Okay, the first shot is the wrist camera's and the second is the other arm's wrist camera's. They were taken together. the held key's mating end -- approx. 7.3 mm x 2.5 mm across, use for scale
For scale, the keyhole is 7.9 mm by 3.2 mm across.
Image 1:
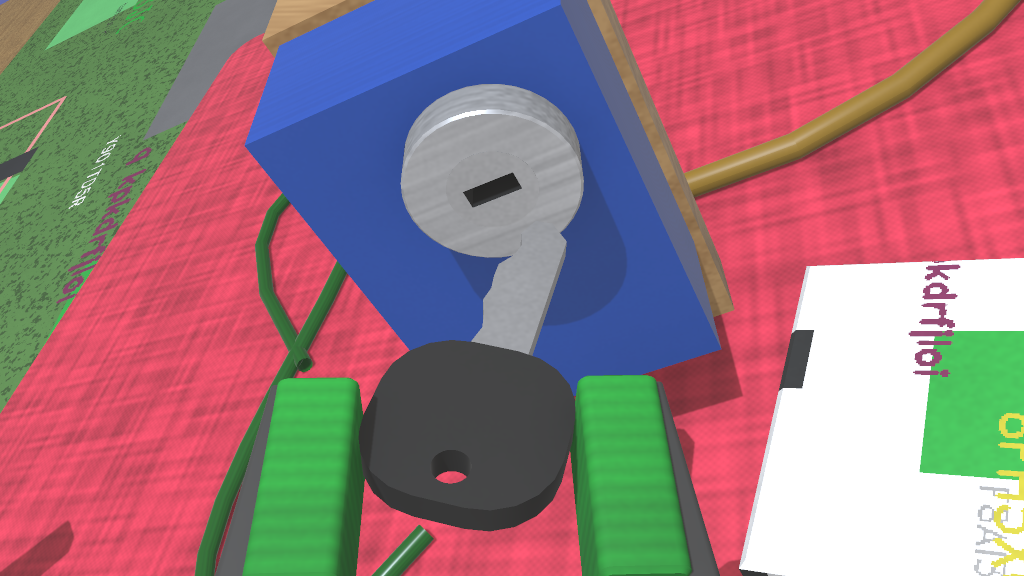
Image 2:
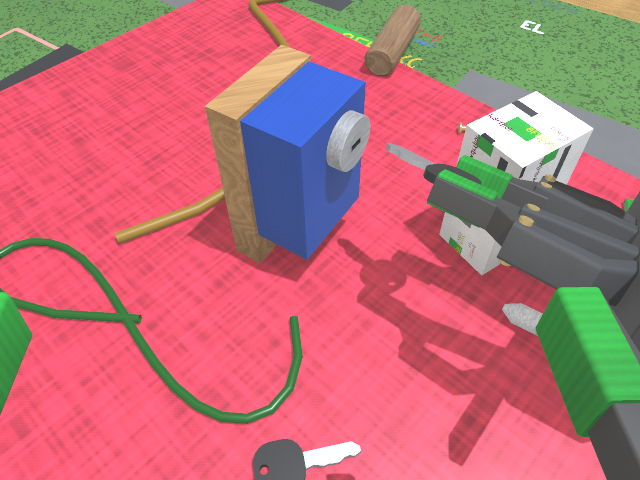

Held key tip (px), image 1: x=543, y=229
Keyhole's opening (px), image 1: x=492, y=190
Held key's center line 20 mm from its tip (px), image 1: x=504, y=334
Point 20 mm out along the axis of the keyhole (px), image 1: x=492, y=285
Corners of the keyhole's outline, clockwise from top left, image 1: x=462, y=191, x=512, y=171, x=522, y=188, x=472, y=207
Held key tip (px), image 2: x=388, y=146
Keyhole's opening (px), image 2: x=355, y=144
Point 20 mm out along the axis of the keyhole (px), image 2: x=396, y=161
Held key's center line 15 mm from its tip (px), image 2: x=414, y=159
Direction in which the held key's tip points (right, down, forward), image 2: [-0.68, -0.47, 0.56]
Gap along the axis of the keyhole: 12.1 mm
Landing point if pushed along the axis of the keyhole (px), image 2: x=364, y=136
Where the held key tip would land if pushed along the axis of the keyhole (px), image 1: x=540, y=175
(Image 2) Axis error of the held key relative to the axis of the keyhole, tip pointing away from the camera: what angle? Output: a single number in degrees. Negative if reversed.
14.9
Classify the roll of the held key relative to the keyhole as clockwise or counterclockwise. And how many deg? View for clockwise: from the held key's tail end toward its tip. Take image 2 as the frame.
27.1° clockwise
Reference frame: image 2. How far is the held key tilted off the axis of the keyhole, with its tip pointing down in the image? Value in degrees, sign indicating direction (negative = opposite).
-4.2
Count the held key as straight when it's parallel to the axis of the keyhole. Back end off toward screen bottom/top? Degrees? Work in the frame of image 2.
Toward screen bottom, 4.2°
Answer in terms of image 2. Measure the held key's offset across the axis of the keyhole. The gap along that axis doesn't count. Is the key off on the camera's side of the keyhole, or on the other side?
the other side
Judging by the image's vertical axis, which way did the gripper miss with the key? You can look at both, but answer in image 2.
Up
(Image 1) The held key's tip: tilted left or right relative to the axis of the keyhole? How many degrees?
15.4° right
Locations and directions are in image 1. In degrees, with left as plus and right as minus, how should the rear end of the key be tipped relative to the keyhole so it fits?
-15.4°
